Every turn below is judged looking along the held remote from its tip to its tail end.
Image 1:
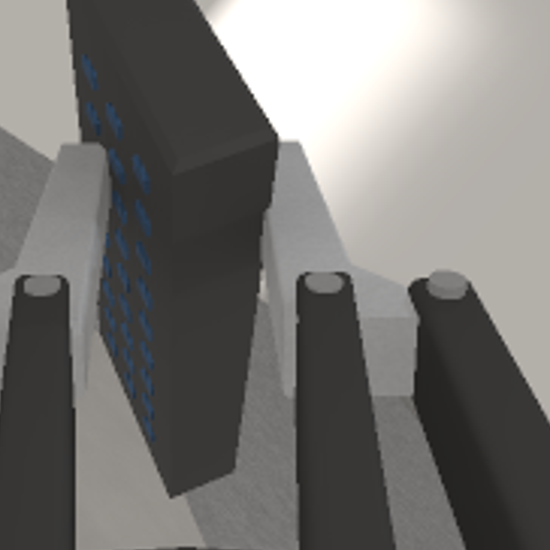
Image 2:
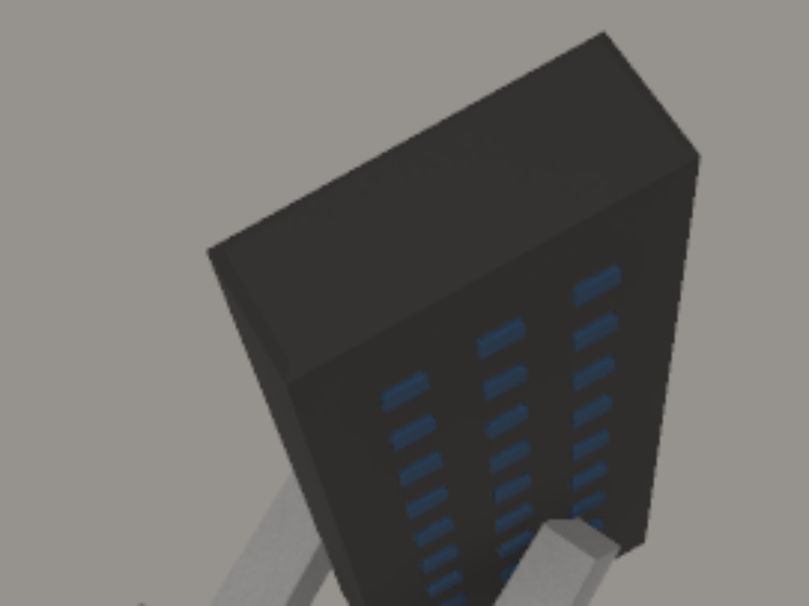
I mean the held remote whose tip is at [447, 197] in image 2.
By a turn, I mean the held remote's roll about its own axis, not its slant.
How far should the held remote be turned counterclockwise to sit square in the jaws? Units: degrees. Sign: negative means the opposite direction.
22.9
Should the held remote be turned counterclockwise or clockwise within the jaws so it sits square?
Counterclockwise
